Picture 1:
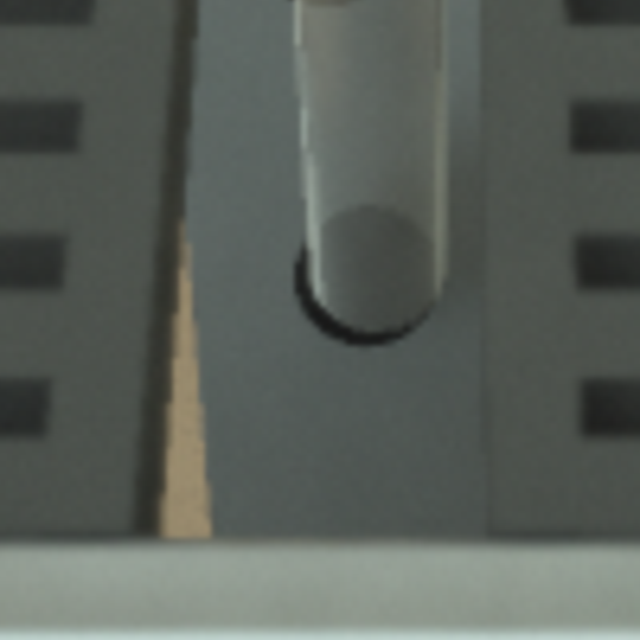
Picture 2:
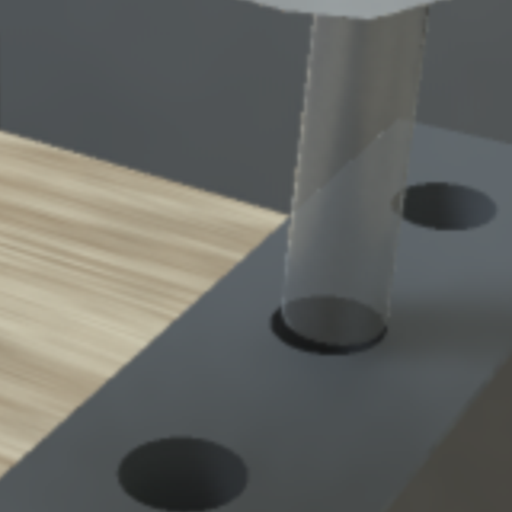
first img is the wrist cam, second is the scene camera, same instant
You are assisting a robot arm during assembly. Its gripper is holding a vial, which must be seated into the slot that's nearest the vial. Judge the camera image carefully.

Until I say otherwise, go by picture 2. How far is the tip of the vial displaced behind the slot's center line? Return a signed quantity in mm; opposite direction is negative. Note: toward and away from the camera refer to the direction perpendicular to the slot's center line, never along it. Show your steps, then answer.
Picture 2: leading end at (332, 323), slot at (328, 324)
Picture 1: leading end at (377, 276), slot at (367, 275)
Let g be the gap along the axis, d the offset away from picture 2's camera, and s the offset to the right in picture 2
s ≈ 0.5 mm
In picture 2 it looks 0.2 mm out along the axis: 0.86 g + 0.51 d = 0.2
In picture 1 it looks -0.1 mm out along the axis: 0.4 g + 0.81 d + 0.42 s = -0.1
Solving: g = 0.6 mm, d = -0.7 mm
Final answer: -0.7
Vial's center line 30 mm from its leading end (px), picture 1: (371, 56)
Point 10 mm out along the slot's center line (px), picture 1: (364, 220)
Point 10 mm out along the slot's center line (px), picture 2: (332, 236)
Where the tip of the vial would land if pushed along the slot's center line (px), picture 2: (332, 329)
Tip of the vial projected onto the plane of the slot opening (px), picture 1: (377, 279)
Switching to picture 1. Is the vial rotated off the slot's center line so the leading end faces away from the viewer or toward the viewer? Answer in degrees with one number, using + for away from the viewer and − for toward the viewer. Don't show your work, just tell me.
-6
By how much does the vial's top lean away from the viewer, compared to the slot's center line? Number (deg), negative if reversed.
6
